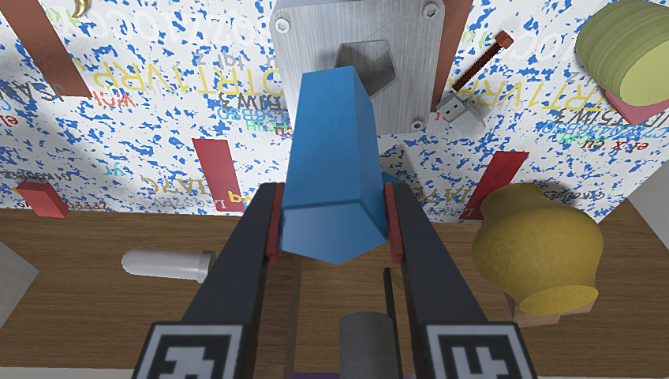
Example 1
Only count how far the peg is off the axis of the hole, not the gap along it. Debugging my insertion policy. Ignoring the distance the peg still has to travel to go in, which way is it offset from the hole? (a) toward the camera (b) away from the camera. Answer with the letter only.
a

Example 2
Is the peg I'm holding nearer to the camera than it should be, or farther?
It's nearer than it should be.

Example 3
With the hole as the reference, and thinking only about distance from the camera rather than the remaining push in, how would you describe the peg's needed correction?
Further from the camera

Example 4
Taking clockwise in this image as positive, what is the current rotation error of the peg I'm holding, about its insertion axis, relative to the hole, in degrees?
-4.4°

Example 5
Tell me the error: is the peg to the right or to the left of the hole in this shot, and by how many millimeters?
To the left, 12.4 millimeters
